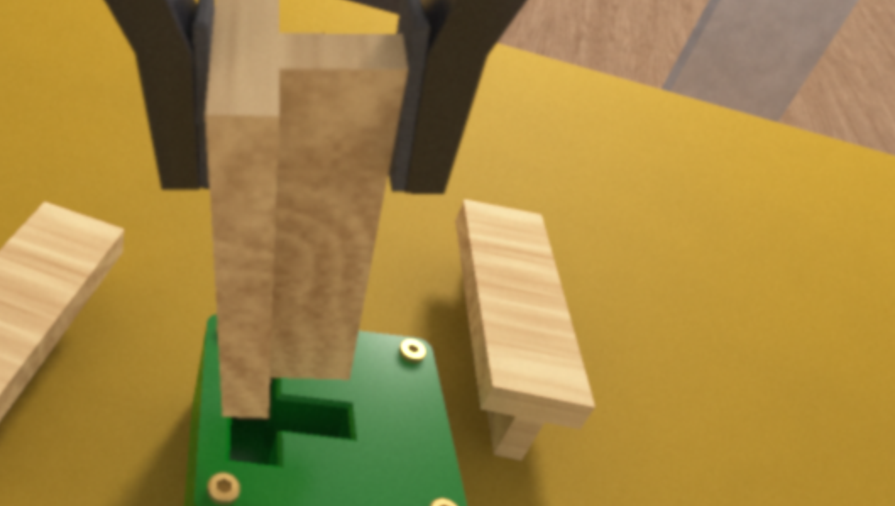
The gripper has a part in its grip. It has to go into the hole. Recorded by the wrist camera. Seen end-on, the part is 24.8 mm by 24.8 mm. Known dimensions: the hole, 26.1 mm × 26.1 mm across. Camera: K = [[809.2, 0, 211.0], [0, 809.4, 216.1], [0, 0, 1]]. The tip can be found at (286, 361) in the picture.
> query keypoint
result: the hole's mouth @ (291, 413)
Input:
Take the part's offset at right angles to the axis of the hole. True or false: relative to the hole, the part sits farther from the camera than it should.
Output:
False

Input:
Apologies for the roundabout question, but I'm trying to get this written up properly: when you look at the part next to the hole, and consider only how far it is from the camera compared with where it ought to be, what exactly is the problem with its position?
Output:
It's too close to the camera

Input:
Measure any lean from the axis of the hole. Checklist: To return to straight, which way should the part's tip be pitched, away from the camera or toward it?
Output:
The tip should be pitched 13° toward the camera.

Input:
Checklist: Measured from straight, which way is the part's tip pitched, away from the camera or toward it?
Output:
The tip is pitched 13° away from the camera.

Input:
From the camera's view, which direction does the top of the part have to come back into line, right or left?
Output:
Right

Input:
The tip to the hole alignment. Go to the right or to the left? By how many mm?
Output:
right, 3.9 mm
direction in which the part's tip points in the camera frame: [0.04, 0.65, 0.76]
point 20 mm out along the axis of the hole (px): (310, 351)

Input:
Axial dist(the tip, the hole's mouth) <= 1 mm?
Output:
no
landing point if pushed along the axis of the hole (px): (272, 414)
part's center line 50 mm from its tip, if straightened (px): (343, 158)
